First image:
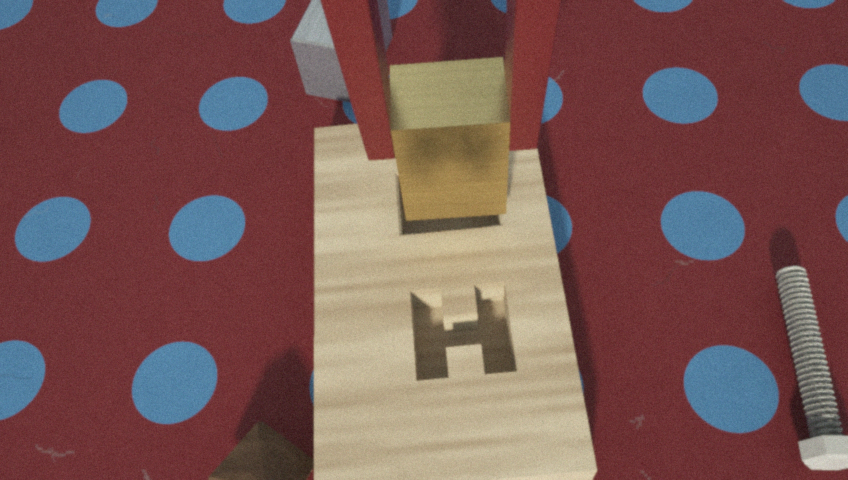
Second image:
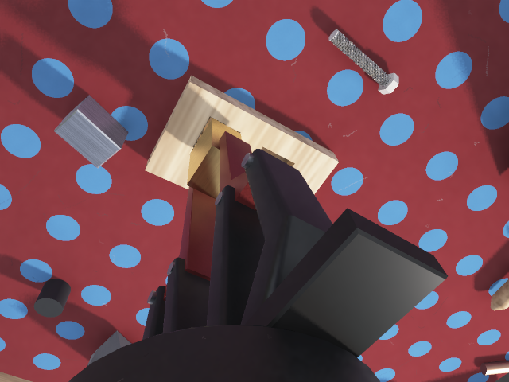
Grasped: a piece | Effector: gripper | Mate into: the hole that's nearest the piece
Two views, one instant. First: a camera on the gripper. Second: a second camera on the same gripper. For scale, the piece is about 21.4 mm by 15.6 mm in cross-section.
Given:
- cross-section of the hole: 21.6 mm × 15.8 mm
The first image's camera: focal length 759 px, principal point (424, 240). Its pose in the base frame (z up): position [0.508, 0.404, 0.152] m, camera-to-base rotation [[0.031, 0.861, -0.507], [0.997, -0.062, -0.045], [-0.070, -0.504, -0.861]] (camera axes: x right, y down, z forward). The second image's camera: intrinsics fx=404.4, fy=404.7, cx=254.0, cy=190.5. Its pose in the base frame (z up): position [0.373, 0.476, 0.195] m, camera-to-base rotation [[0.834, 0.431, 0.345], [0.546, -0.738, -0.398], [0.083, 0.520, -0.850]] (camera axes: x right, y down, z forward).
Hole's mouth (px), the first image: (447, 198)
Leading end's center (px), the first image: (454, 187)
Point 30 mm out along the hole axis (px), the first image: (440, 110)
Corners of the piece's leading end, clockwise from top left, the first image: (404, 161), (500, 155), (506, 214), (406, 220)
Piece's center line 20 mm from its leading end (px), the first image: (450, 129)
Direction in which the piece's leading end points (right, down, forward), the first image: [0.07, 0.50, 0.86]
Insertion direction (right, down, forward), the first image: [0.07, 0.50, 0.86]
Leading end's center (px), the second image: (215, 143)
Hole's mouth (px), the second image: (214, 143)
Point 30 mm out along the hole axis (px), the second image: (214, 172)
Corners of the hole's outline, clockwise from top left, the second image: (210, 117), (239, 132), (218, 167), (190, 153)
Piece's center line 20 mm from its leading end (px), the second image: (215, 162)
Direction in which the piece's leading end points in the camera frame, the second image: [-0.08, -0.52, 0.85]
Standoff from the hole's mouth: 3.7 mm
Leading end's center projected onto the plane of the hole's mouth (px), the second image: (215, 140)
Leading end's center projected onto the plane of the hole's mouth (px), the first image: (454, 196)

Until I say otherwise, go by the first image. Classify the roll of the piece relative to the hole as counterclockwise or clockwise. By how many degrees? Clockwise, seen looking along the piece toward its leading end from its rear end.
2° clockwise

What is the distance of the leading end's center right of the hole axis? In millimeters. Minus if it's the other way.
1.6

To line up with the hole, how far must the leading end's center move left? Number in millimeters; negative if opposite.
1.6
